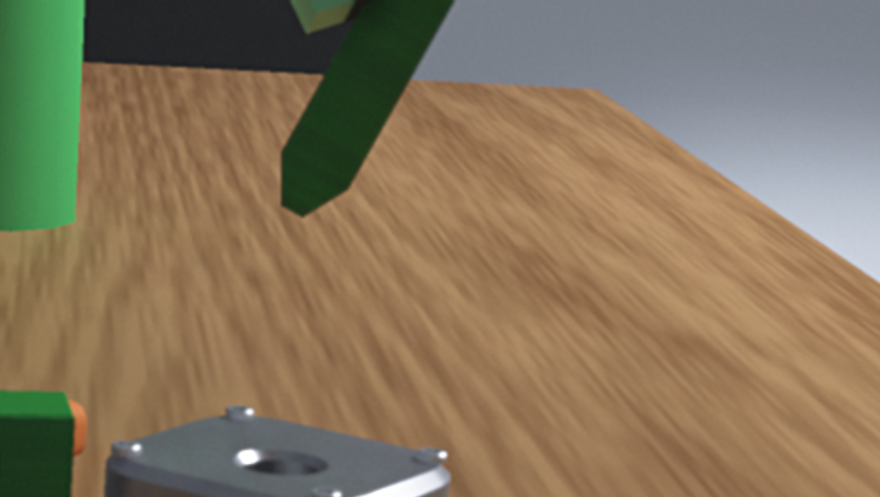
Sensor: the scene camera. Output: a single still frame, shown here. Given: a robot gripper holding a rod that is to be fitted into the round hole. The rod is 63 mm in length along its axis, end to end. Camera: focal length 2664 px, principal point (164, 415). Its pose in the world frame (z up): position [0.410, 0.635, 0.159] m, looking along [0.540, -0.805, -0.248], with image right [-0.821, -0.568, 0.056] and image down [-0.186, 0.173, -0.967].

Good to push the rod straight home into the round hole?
Not yet. Tilt the rod's upper end 25° to the left and 10° nearer to the camera, pivoting on its lower end. Shift the rod 1.1 mm to the right and 5.3 mm nearer to the camera. Then guide it straight in.
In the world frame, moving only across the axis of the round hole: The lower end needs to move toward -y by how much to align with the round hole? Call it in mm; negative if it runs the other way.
-4.0
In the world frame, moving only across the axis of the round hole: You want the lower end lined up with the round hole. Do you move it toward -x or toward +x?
-x
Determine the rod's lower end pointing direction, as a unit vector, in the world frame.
[0.29, 0.36, -0.89]
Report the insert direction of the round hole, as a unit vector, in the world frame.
[0.00, 0.00, -1.00]
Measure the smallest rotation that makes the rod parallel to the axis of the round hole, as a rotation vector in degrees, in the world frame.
[-21, 17, 0]
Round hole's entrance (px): (281, 462)
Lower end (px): (291, 211)
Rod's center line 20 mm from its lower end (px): (355, 98)
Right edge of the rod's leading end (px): (302, 218)
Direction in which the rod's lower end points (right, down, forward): [-0.49, 0.87, 0.09]
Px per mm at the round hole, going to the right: 6.4
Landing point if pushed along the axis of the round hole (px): (274, 453)
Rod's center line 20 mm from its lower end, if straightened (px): (300, 82)
